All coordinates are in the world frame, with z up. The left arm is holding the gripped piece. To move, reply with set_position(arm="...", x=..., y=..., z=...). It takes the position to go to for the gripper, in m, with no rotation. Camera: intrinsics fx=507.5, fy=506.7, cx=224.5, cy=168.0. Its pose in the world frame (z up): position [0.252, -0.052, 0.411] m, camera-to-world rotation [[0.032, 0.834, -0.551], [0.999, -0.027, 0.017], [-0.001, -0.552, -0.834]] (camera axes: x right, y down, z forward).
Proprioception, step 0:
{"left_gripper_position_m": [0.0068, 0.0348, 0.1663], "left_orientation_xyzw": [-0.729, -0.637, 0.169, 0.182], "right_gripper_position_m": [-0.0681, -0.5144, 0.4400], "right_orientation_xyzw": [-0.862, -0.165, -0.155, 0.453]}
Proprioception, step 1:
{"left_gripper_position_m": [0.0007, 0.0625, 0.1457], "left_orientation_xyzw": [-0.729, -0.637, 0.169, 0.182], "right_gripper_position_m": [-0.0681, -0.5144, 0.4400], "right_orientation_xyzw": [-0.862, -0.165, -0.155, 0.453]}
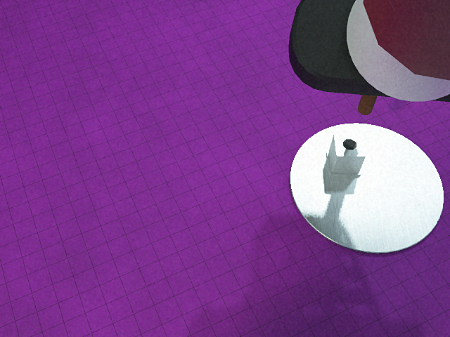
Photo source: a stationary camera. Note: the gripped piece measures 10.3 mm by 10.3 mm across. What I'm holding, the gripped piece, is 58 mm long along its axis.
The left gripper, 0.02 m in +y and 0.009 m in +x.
set_position(arm="left", x=0.0097, y=0.0825, z=0.1457)
